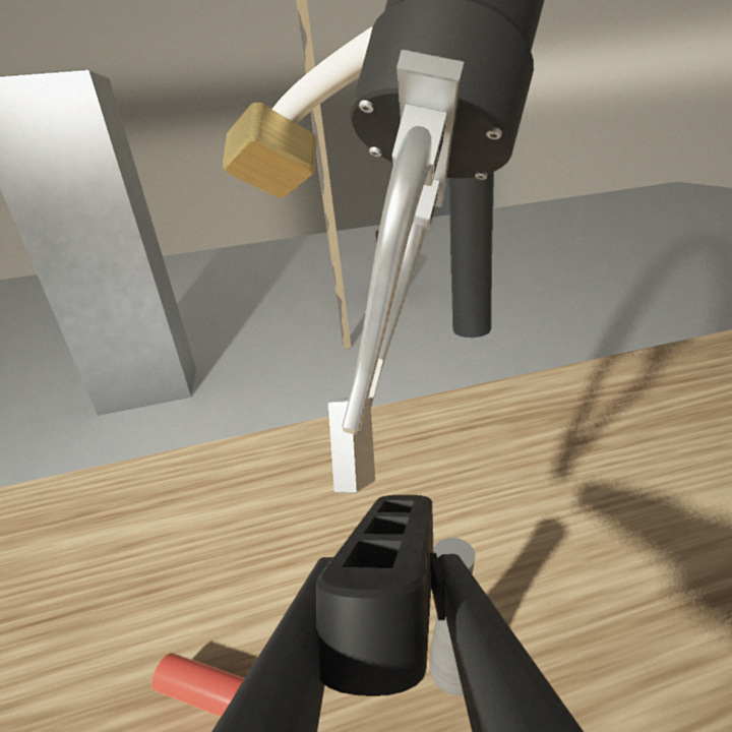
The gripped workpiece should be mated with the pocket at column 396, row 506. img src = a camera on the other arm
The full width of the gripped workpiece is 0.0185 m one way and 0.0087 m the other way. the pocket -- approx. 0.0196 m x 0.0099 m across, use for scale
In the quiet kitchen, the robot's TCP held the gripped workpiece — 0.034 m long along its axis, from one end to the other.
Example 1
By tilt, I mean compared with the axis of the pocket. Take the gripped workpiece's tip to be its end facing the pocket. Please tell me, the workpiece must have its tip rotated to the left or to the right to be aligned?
To the left.
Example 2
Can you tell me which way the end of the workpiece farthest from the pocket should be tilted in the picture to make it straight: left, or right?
Right
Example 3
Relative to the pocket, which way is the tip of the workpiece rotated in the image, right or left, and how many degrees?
Right, 2.8 degrees
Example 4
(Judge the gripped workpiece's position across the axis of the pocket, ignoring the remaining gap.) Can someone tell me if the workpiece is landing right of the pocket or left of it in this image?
It's landing left of it.
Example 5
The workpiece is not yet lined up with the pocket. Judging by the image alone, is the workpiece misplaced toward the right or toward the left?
Toward the left
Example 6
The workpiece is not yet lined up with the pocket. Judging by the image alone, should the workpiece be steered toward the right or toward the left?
Toward the right
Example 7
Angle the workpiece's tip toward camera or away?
toward
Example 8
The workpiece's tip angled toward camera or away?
away
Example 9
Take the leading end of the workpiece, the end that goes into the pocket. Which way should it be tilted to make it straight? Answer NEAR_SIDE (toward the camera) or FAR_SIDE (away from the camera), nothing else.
NEAR_SIDE
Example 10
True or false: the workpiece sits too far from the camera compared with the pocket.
True
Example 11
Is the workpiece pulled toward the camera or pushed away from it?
pushed
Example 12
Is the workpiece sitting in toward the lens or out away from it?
out
